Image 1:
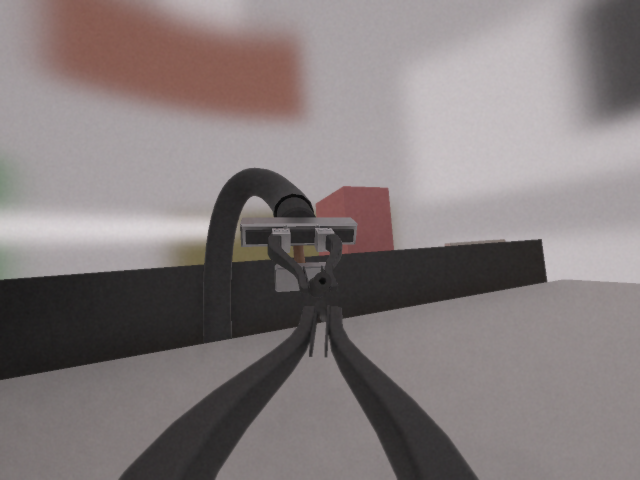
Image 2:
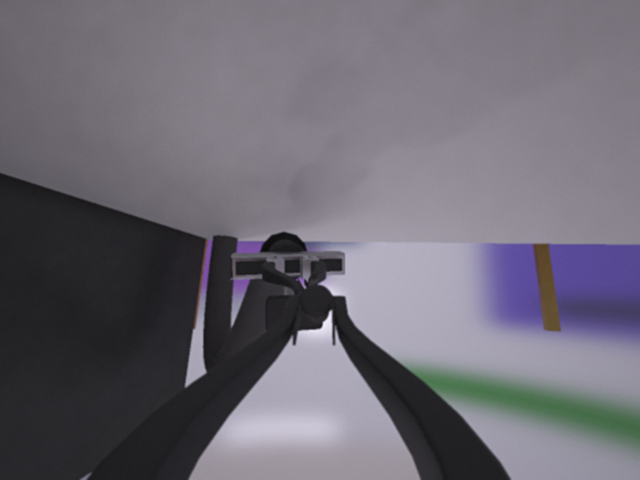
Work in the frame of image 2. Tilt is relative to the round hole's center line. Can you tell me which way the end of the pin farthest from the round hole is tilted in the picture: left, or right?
Left
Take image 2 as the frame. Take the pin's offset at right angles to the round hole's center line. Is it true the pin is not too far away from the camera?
No
